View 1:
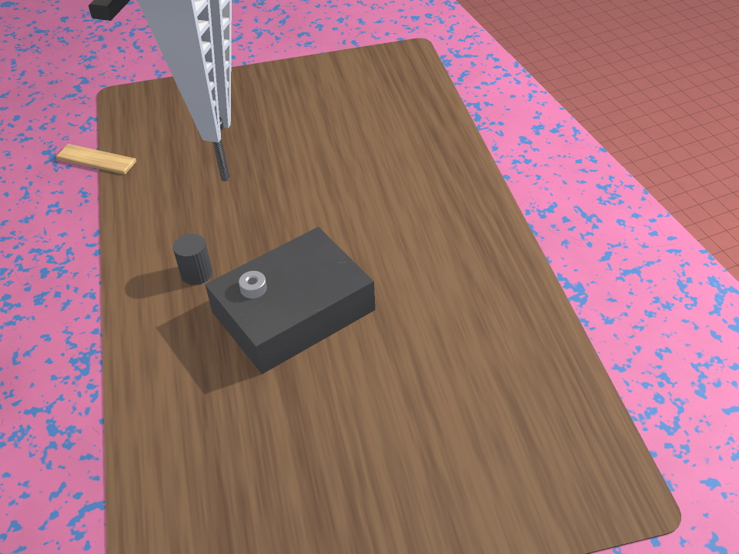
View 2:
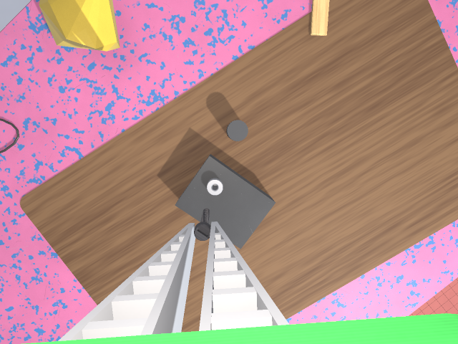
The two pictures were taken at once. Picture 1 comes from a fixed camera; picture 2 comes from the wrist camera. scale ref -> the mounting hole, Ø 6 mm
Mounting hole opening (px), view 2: [214, 187]
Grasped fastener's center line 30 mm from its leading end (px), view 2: [203, 227]
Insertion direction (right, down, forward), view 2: [-0.04, -0.15, 0.99]
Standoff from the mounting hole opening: 84.3 mm
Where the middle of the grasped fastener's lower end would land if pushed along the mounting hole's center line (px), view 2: [210, 186]
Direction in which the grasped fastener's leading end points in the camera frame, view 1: [0.04, 0.68, 0.73]
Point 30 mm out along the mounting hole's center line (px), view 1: [244, 245]
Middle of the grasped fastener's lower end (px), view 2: [206, 211]
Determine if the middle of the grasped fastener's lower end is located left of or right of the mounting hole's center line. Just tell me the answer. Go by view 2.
Left
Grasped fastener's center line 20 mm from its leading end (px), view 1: [219, 149]
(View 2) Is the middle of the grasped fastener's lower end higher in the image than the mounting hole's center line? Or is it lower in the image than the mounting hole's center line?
Higher
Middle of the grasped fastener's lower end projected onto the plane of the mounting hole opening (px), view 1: [247, 284]
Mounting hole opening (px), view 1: [251, 280]
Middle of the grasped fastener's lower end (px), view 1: [225, 178]
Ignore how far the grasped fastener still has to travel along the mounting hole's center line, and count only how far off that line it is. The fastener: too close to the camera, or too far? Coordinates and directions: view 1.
Too close
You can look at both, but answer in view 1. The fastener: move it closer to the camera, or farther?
Farther
